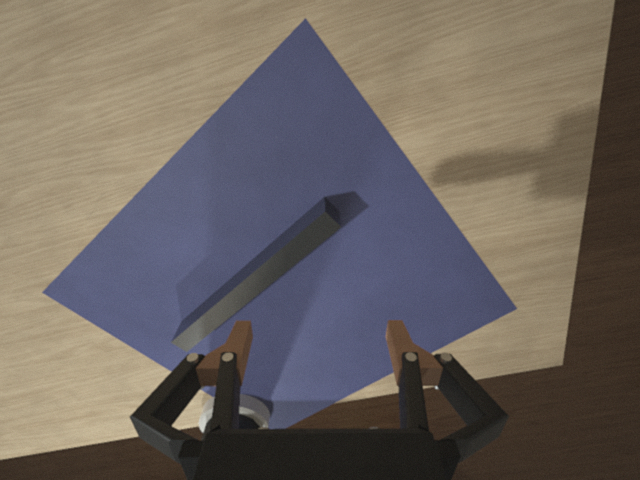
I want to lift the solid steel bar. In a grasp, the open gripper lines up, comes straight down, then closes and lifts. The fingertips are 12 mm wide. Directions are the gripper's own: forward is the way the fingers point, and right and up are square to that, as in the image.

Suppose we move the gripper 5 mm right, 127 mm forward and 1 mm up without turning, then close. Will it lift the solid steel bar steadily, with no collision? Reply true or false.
false

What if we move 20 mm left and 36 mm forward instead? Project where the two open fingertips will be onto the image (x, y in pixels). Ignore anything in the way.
(228, 284) and (342, 284)

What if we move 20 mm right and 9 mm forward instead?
(293, 316) and (421, 316)

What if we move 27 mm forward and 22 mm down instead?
(263, 323) and (375, 323)

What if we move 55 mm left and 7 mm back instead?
(136, 340) and (276, 340)
